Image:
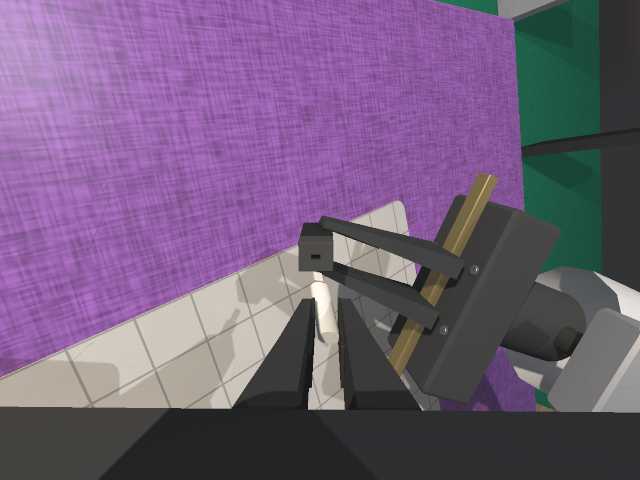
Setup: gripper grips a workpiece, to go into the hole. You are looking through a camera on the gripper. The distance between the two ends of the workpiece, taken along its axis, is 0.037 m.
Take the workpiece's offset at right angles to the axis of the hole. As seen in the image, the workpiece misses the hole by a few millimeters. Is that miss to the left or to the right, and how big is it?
To the right, 1.0 mm
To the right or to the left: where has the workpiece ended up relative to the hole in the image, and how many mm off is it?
To the right, 1.0 mm
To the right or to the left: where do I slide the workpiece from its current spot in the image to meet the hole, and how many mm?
To the left, 1.0 mm
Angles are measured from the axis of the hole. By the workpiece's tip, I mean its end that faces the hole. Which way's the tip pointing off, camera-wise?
Toward the camera.
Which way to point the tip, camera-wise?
Away from the camera.
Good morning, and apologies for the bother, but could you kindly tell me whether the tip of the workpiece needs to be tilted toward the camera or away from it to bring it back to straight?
Away
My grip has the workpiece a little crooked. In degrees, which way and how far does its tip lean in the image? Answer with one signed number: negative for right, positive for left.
8°
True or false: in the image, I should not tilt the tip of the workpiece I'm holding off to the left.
True
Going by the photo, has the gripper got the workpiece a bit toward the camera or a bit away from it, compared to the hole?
A bit away from the camera, 3.4 mm.
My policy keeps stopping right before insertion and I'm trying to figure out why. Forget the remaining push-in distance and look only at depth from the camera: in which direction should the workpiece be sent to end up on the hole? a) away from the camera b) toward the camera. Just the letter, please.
b
